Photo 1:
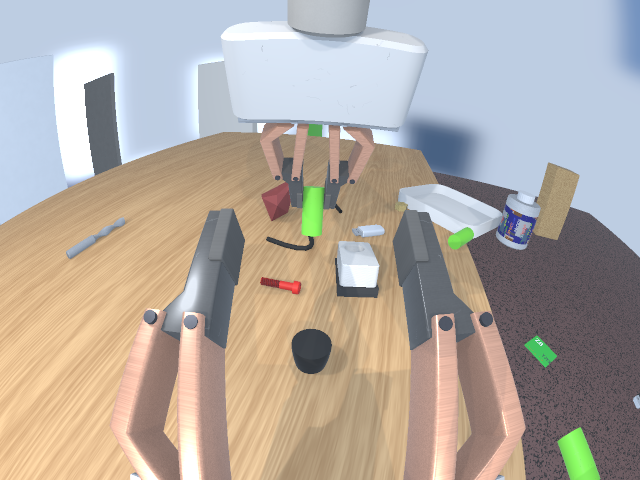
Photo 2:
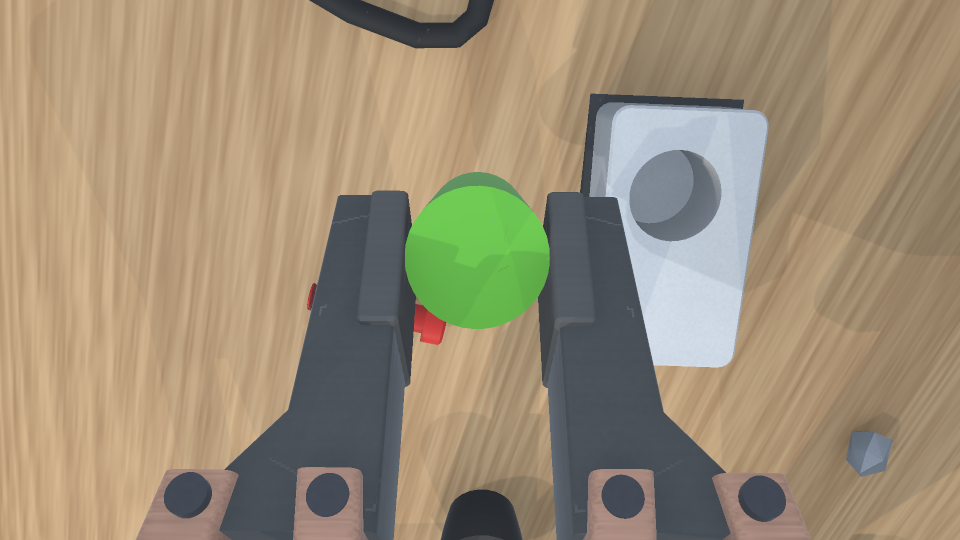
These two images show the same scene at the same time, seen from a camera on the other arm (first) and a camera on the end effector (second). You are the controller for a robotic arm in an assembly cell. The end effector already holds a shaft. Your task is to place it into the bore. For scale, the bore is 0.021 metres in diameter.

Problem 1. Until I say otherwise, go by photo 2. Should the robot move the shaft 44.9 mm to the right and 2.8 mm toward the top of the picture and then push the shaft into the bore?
No. Tilt the shaft's back end 5 deg toward the bottom of the picture, pivoting on its leading end. Then make that move, and guide it straight in.
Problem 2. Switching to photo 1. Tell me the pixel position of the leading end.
[311, 233]
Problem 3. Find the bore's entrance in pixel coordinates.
[354, 248]
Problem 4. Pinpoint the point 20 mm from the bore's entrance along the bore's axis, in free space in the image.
[356, 229]
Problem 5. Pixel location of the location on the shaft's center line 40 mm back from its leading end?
[313, 193]
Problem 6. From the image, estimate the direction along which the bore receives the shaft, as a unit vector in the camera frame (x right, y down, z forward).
[-0.06, 0.94, 0.35]
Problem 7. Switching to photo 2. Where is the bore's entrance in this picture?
[675, 196]
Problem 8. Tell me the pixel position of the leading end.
[477, 221]
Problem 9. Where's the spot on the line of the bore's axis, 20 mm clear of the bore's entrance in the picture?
[703, 212]
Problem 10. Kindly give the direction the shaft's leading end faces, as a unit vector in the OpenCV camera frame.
[0.00, -0.18, 0.98]
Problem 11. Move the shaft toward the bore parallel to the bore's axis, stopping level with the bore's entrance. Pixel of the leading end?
[477, 208]
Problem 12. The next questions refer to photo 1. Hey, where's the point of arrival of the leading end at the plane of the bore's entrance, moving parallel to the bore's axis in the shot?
[310, 247]
